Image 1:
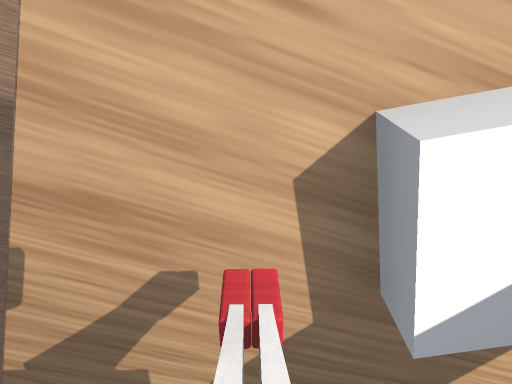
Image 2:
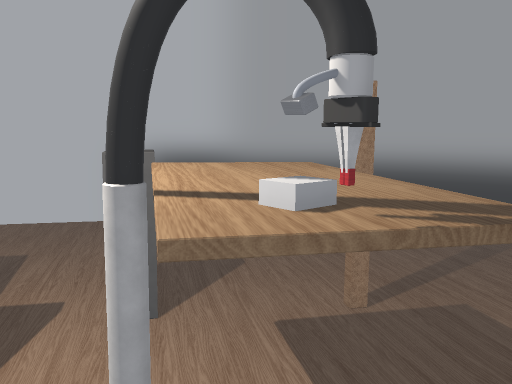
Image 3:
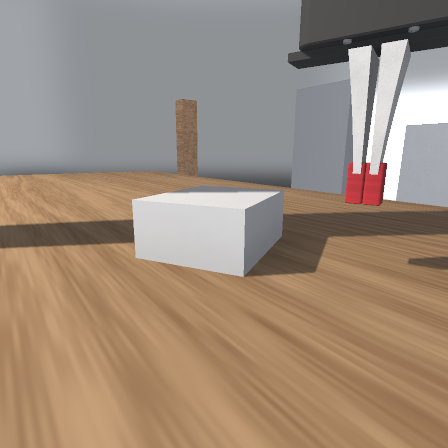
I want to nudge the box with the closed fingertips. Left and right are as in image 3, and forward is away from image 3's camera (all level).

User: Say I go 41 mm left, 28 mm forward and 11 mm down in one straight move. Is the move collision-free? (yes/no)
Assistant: yes
